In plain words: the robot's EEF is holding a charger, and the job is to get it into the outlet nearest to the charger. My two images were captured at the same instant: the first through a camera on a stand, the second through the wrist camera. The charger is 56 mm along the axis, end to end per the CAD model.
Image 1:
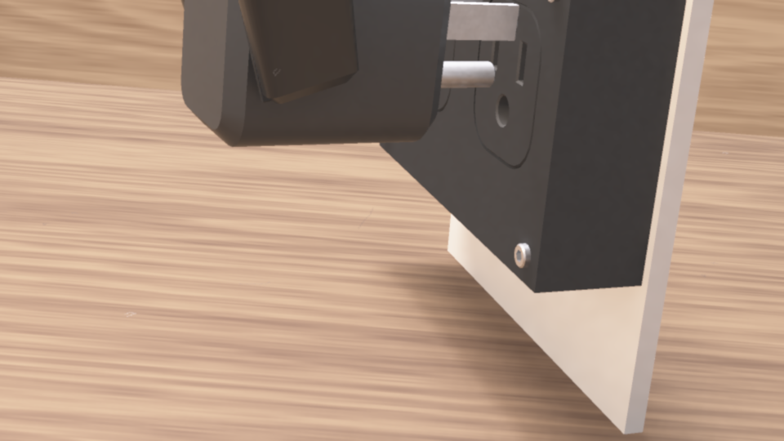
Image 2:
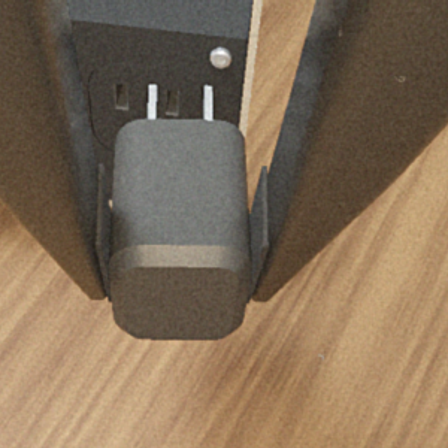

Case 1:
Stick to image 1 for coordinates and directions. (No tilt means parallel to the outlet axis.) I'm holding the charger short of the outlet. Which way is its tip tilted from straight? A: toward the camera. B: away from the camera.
B
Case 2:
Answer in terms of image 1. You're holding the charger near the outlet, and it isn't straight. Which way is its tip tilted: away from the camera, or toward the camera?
away
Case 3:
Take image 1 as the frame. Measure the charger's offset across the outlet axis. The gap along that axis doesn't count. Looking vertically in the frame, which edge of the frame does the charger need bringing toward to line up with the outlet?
The bottom edge
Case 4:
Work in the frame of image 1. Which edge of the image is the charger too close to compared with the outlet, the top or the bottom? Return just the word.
top
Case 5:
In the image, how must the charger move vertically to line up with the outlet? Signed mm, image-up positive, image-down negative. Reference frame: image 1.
-7.2 mm
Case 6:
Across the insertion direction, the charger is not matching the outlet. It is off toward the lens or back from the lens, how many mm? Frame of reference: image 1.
Toward the lens, 11.2 mm.
